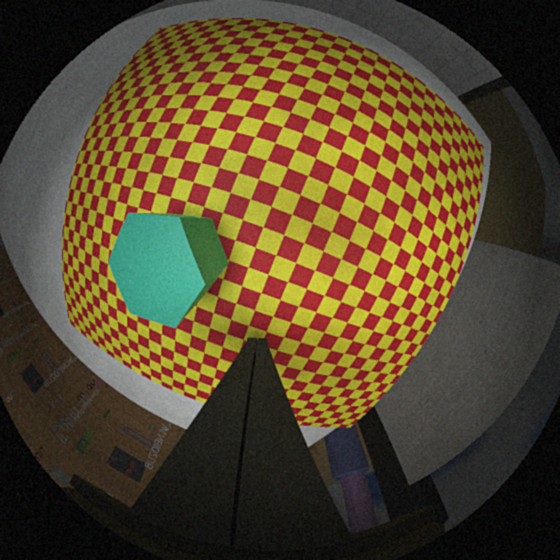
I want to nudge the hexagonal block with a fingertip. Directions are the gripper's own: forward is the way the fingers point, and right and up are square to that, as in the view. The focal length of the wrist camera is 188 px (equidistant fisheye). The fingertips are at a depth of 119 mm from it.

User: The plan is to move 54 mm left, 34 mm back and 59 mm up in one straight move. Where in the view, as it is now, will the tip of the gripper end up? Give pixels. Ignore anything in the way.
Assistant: (133, 270)

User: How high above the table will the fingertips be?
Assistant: 46 mm

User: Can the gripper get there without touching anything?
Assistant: No.

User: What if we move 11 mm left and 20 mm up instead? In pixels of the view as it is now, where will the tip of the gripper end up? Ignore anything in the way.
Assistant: (239, 319)
